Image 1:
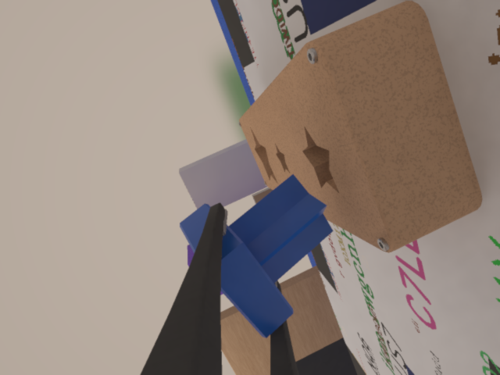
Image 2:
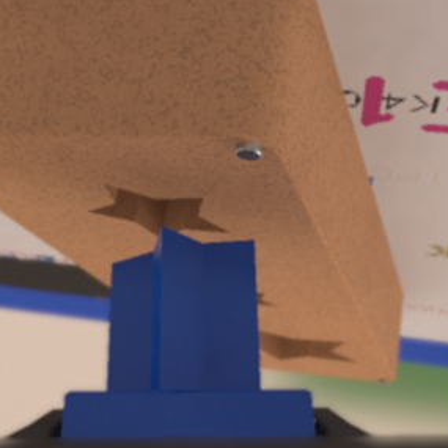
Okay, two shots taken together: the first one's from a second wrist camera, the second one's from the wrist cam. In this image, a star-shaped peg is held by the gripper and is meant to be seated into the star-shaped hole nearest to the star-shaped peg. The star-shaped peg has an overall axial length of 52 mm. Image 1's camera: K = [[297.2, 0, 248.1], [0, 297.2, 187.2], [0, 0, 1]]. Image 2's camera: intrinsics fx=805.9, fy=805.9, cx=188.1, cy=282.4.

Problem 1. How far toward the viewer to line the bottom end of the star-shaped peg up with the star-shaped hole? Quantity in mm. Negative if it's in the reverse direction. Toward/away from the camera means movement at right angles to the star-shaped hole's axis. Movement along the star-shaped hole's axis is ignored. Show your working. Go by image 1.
Image 1: tip at [308, 202], star-shaped hole at [318, 162]
Image 2: tip at [189, 262], star-shaped hole at [157, 214]
Let g be the gap along the axis, d the offset away from image 1's camera, and s the offset downward in image 1
s ≈ 15.0 mm
In image 1 it looks 11.5 mm out along the axis: 0.95 g + 0.31 d - 0.02 s = 11.5
In image 2 it looks 8.7 mm across the axis (right is positive): 0.61 d + 0.79 s = 8.7
Solving: g = 14.1 mm, d = -5.2 mm
=> -5.2
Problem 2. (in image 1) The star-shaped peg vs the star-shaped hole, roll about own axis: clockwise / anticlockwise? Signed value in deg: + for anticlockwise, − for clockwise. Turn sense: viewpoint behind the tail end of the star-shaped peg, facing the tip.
-17
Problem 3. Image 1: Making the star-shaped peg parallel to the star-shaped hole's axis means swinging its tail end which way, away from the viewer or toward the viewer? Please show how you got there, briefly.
If it were straight, the star-shaped peg would be seen about 77° from end-on
It's seen about 73° from end-on
Its tail end leans 77 - 73 = 4° toward the viewer, so its tip points away from the viewer
=> away
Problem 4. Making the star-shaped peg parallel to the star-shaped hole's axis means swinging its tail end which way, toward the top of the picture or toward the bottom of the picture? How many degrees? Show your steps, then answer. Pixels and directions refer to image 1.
Tip at [308, 202]
50 mm back along its center line: [222, 274]
If it were straight, that would be at [208, 249]
The difference has a component of 28.1 px toward the bottom of the picture
At about 2.31 px/mm, that's 28.1 / 2.31 = 12.2 mm
Its tail end leans asin(12.2 / 50) = 14° that way, so its tip points toward the top of the picture
=> 14° up
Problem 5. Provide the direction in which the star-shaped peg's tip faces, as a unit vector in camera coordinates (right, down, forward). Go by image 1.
[0.77, -0.61, 0.18]
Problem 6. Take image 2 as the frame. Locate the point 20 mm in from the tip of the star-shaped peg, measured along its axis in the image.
[189, 348]
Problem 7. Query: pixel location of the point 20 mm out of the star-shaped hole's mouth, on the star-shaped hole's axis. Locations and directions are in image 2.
[142, 294]
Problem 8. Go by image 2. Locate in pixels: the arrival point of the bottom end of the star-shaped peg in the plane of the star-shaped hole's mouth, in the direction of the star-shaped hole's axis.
[199, 202]
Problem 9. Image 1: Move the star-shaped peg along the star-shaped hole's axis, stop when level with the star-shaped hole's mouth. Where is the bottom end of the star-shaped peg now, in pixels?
[335, 189]
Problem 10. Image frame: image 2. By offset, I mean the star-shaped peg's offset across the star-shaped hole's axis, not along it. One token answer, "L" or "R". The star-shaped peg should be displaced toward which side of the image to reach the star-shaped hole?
L
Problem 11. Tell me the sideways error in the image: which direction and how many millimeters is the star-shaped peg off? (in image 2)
Right, 9.1 mm
